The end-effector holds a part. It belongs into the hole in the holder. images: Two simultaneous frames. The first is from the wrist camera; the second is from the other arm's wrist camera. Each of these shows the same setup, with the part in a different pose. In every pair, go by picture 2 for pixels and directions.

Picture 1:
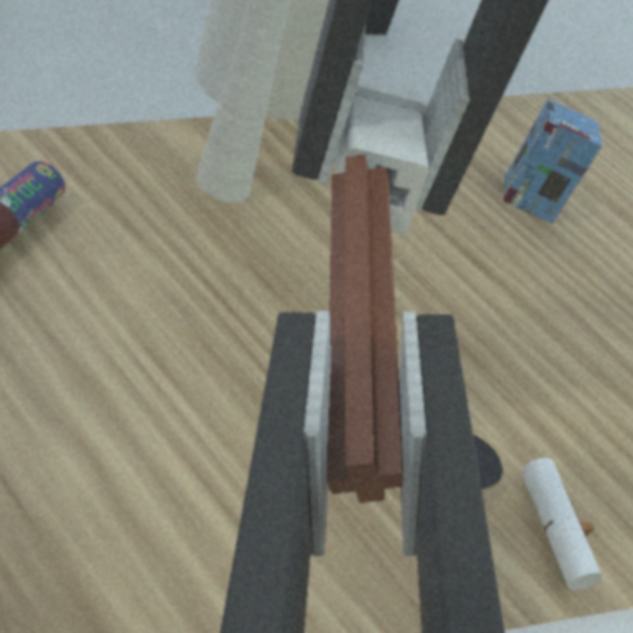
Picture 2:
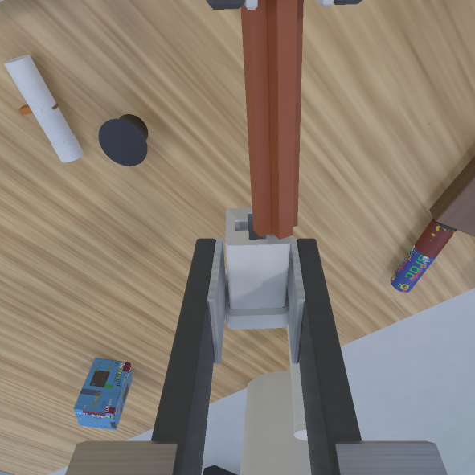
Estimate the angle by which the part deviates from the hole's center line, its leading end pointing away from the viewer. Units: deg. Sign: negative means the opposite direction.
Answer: -7

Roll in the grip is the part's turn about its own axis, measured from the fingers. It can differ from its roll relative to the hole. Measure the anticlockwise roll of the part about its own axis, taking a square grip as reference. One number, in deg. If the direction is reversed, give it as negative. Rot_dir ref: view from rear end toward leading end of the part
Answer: 10

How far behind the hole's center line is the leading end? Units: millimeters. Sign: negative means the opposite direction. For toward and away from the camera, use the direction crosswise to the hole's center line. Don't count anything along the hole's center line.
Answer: -2.2

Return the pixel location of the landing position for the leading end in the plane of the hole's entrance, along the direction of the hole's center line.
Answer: (275, 230)

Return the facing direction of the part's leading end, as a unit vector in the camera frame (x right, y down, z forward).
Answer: [0.04, 0.78, 0.63]

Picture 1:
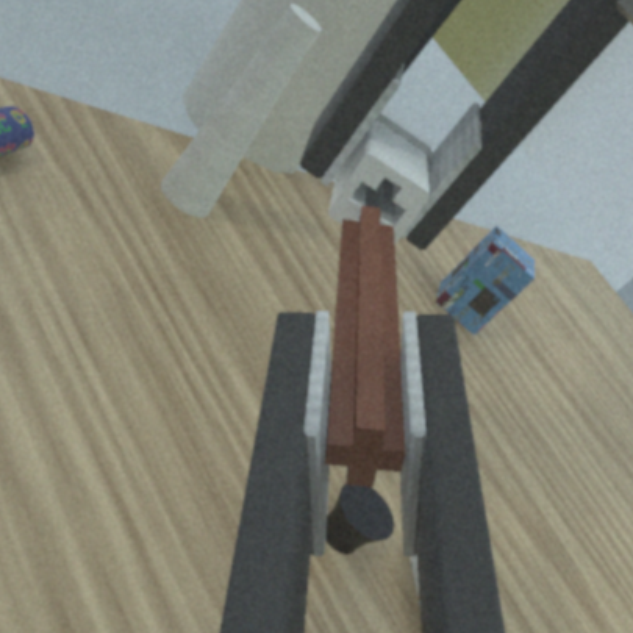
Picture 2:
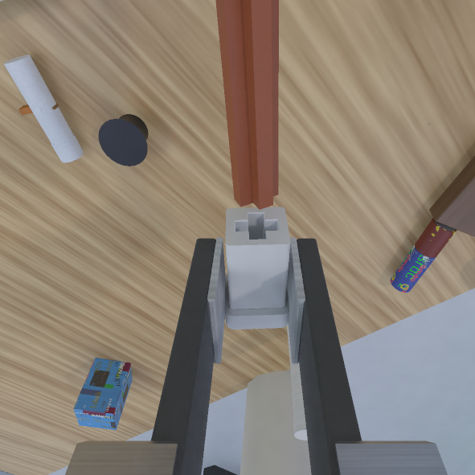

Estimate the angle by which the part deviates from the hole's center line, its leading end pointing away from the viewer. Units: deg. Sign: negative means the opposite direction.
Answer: 0

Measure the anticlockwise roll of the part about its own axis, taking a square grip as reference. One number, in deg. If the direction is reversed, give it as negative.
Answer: -7

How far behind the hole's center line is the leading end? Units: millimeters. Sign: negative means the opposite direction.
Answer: 3.9

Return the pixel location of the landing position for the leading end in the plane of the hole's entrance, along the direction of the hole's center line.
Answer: (256, 216)

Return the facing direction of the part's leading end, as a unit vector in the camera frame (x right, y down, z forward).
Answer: [0.04, 0.69, 0.72]

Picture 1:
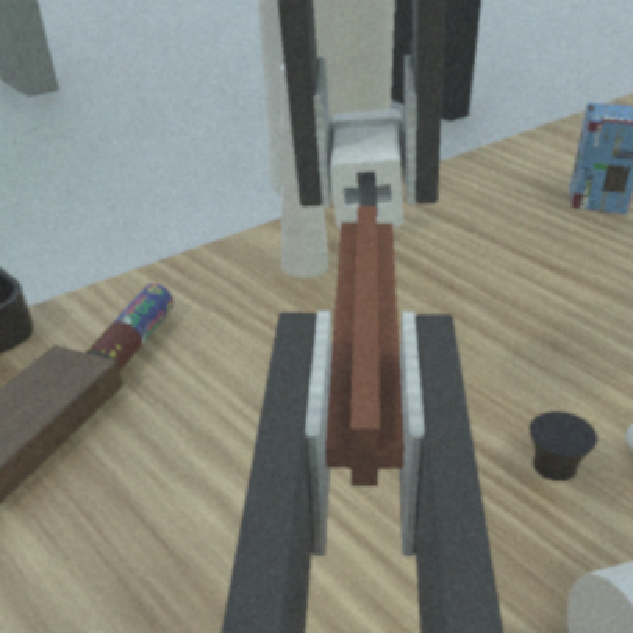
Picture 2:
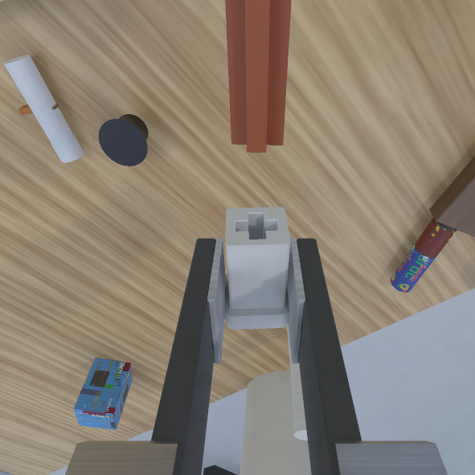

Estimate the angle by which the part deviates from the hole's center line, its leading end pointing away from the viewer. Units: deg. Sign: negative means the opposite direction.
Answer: 0

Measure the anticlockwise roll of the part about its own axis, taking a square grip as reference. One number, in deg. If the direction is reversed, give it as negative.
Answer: 0

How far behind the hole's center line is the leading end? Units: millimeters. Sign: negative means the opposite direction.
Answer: -2.4

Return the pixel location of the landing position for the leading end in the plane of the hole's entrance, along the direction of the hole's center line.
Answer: (256, 230)

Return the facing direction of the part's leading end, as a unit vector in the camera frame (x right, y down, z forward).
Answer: [-0.01, 0.70, 0.72]
